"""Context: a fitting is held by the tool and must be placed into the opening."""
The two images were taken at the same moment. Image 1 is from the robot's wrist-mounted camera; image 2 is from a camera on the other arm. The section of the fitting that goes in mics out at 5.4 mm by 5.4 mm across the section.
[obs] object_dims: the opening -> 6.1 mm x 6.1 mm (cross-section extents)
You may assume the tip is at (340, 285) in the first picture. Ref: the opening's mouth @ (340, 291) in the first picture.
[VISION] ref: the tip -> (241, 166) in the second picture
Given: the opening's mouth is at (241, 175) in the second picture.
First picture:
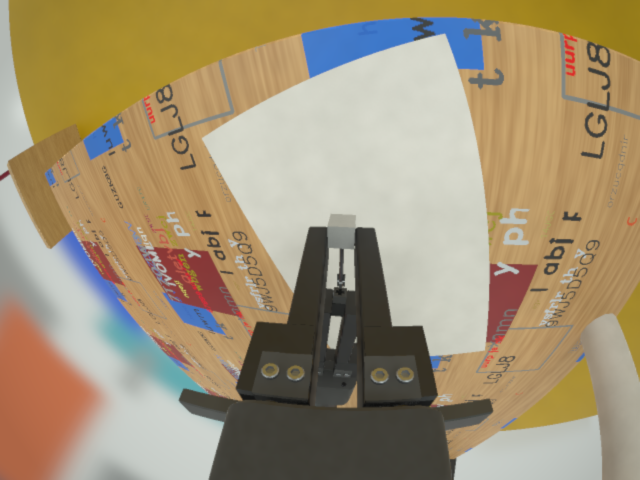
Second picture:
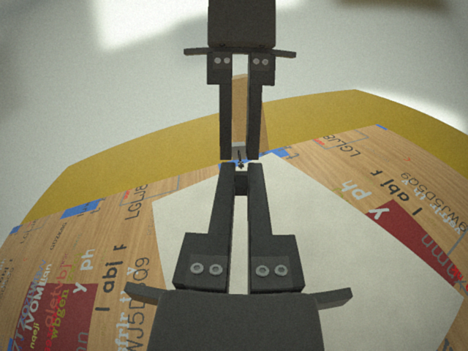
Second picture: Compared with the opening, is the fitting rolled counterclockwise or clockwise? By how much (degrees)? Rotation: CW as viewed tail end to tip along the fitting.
Can't tell exactly from this view: probably between 22° clockwise and 20° counterclockwise. I'd look again from closer, or from another side.

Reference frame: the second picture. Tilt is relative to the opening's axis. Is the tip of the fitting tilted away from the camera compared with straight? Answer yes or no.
no

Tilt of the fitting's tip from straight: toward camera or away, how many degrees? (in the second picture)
Toward, 5°

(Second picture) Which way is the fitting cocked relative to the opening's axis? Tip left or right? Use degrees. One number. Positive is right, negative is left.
5

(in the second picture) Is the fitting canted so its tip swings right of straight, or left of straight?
Right

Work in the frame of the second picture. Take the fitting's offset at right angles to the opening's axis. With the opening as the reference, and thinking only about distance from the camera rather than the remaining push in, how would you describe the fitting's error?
Closer to the camera than the target

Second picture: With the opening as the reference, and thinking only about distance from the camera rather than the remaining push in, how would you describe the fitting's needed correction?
Further from the camera

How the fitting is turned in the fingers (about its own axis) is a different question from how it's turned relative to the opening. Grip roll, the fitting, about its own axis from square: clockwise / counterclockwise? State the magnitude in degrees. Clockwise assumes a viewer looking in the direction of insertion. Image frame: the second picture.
Hard to tell from this view: somewhere between 10° clockwise and 32° counterclockwise. A closer look or another angle would help.
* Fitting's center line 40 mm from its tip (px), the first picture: (342, 234)
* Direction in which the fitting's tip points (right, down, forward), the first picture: [0.03, 0.85, 0.52]
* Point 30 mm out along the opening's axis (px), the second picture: (241, 159)
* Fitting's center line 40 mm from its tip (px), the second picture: (238, 151)
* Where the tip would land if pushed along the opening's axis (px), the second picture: (241, 172)
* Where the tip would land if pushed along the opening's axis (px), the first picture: (339, 294)
